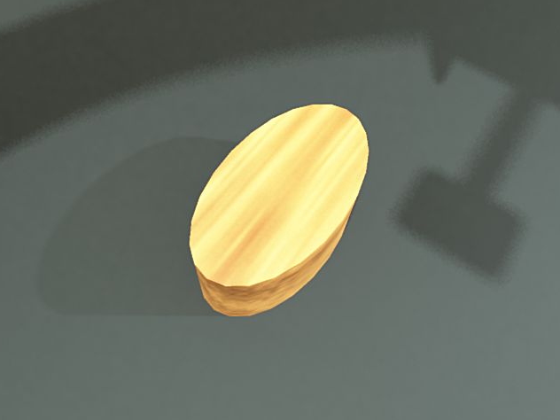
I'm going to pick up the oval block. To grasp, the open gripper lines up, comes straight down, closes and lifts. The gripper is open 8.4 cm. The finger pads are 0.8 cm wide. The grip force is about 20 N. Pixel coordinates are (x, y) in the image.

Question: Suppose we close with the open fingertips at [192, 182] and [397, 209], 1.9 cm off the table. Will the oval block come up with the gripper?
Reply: Yes
